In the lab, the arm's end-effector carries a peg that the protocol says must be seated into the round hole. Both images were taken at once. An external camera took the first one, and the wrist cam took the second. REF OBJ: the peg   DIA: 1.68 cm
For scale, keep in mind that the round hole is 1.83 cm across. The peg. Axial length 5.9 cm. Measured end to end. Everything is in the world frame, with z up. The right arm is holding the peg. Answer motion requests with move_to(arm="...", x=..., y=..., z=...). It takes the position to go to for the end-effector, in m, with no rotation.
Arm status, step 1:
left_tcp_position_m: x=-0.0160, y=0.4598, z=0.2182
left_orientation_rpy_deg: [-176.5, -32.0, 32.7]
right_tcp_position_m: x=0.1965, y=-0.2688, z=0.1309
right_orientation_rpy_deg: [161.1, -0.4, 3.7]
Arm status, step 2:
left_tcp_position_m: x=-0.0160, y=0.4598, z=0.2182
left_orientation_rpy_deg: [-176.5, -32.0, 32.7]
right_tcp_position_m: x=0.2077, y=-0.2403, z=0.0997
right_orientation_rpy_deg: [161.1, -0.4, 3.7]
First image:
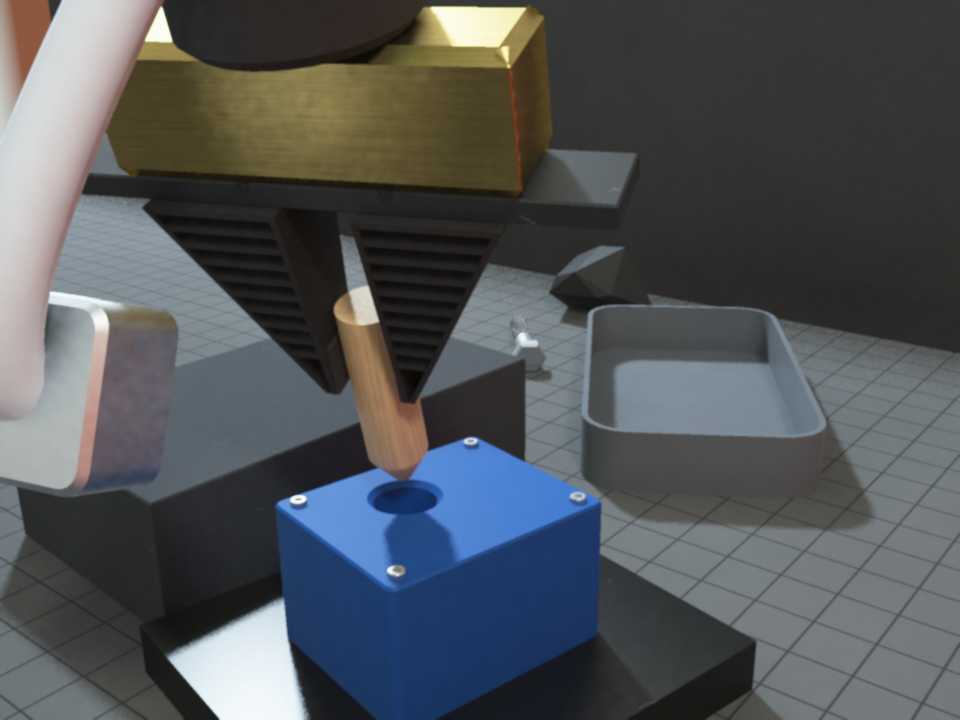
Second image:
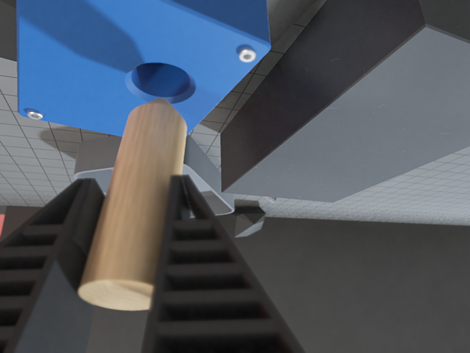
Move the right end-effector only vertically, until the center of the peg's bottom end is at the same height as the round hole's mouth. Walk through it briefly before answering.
Now at x=0.2077, y=-0.2403, z=0.0997
Move by x=0.0000, y=0.0000, z=-0.0066
x: 0.2077 + 0.0000 = 0.2077
y: -0.2403 + 0.0000 = -0.2403
z: 0.0997 - 0.0066 = 0.0931
=> move_to(arm="right", x=0.2077, y=-0.2403, z=0.0931)
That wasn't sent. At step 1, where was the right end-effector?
x=0.1965, y=-0.2688, z=0.1309
